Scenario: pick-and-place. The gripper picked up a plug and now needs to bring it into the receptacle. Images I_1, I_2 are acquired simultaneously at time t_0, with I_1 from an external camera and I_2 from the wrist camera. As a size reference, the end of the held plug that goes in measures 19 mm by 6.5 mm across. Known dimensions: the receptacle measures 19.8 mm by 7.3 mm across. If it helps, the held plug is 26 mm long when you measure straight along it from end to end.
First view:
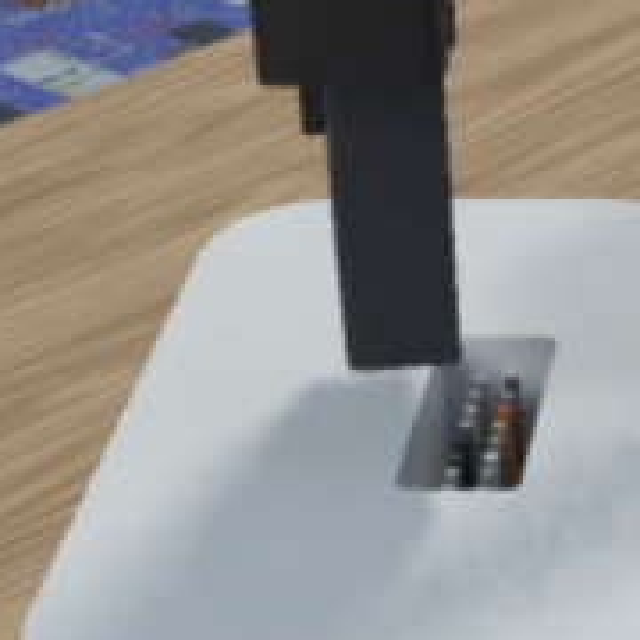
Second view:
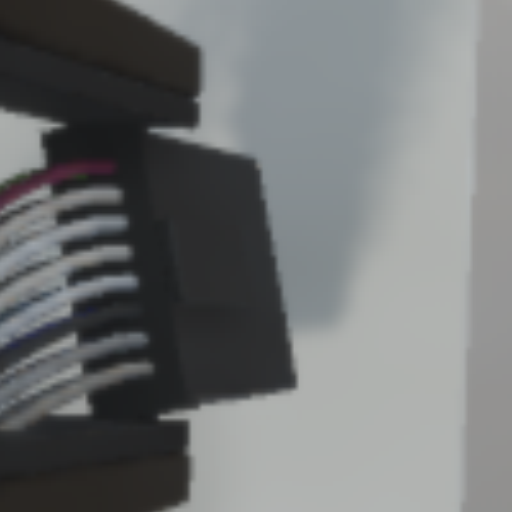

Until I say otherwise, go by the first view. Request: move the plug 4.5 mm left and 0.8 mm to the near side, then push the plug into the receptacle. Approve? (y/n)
No. That move goes the wrong way. Turn the plug 12° clockwise, as seen from its back end. Shift the plug 4.5 mm right and 0.8 mm to the near side. Then guide it straight in.

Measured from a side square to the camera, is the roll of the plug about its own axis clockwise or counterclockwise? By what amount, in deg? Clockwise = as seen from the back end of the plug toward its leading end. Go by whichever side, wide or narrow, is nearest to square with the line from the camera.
counterclockwise, 2°

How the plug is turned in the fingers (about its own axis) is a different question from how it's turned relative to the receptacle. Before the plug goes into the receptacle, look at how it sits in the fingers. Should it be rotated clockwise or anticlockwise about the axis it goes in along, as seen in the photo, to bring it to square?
It should be rotated clockwise.

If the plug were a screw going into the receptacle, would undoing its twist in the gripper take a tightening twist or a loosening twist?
It would take a tightening twist of 12 degrees.
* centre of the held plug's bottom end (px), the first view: (395, 298)
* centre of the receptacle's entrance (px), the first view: (478, 409)
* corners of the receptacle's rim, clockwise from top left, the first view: (441, 335), (558, 336), (519, 491), (392, 489)
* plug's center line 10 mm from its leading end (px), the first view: (384, 141)
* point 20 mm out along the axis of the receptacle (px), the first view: (459, 97)
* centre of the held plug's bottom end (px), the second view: (240, 279)
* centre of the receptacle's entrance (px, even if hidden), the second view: (217, 279)
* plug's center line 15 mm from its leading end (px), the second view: (173, 274)
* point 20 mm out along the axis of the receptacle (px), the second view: (125, 272)
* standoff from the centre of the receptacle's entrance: 7.2 mm
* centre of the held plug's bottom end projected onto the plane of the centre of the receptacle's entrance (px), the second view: (269, 282)
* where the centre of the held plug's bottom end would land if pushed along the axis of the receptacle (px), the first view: (403, 408)

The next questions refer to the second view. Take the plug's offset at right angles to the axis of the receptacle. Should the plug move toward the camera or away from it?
away

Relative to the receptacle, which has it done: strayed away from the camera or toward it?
toward
